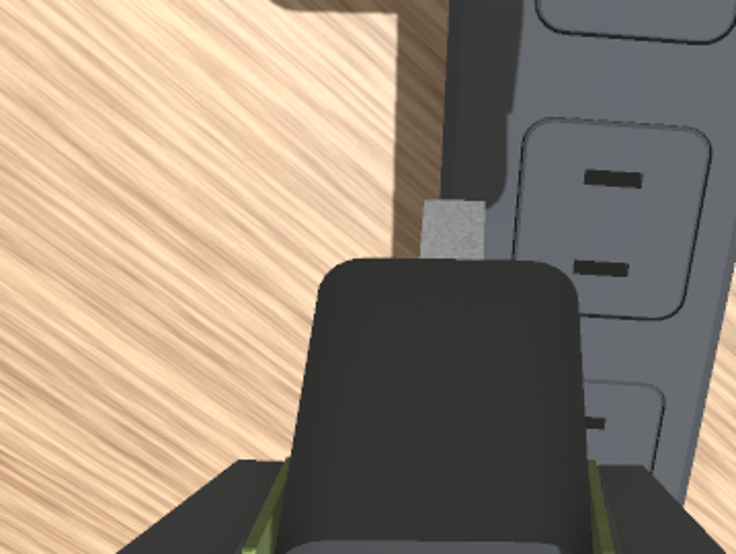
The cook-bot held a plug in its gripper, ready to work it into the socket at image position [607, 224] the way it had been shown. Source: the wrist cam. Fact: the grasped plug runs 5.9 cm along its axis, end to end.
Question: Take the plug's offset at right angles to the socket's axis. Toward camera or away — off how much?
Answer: 8.2 mm toward the camera.
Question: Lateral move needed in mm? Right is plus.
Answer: 17.3 mm
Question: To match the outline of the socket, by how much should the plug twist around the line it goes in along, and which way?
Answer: Clockwise, 3°.
